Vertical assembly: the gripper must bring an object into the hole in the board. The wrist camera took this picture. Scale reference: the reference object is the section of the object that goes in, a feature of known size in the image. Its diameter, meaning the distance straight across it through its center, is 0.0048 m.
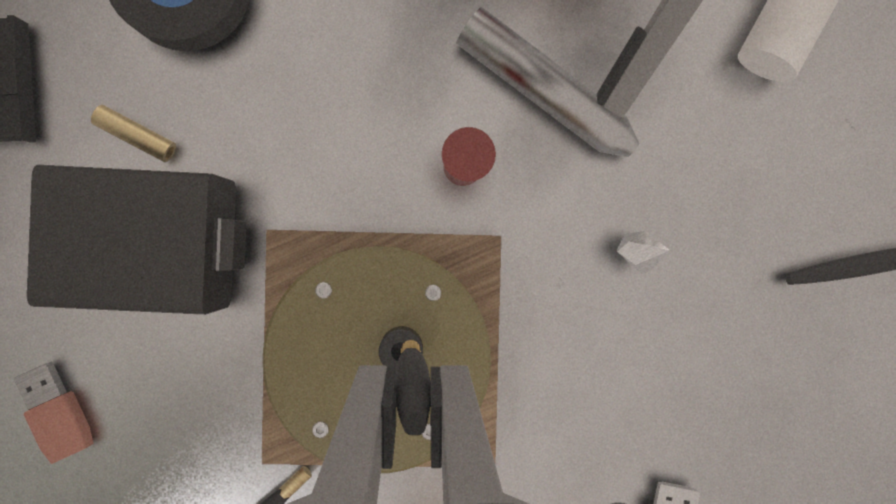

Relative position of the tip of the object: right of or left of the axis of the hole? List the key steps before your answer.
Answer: Tip at [410, 349], hole at [400, 351]
Gap along the axis ≈ 12.5 mm
Pushed straight in, it lands at [411, 342]
Its miss has a component of 11.0 px right
Scale that way ≈ 3.57 px/mm
Offset = 11.0 / 3.57 = 3.1 mm
=> Right
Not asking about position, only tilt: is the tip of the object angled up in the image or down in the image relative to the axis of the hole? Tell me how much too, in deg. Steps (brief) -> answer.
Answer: Tip at [410, 349]
50 mm back along its center line: [413, 395]
If it were straight, that would be at [405, 385]
The difference has a component of 10.1 px down in the image
At about 5.12 px/mm, that's 10.1 / 5.12 = 2.0 mm
Its tail end leans asin(2.0 / 50) = 2° that way, so its tip points up in the image
=> Up, 2 degrees
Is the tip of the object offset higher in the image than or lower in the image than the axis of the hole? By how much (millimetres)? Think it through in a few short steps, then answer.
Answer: Tip at [410, 349], hole at [400, 351]
Gap along the axis ≈ 12.5 mm
Pushed straight in, it lands at [411, 342]
Its miss has a component of 9.2 px up in the image
Scale that way ≈ 3.55 px/mm
Offset = 9.2 / 3.55 = 2.6 mm
=> Higher, 2.6 mm
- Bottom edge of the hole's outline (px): [400, 361]
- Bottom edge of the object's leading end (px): [410, 358]
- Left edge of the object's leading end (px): [401, 349]
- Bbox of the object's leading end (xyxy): [401, 340, 419, 358]
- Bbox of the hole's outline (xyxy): [390, 342, 410, 361]
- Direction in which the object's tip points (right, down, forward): [-0.06, -0.06, 1.00]
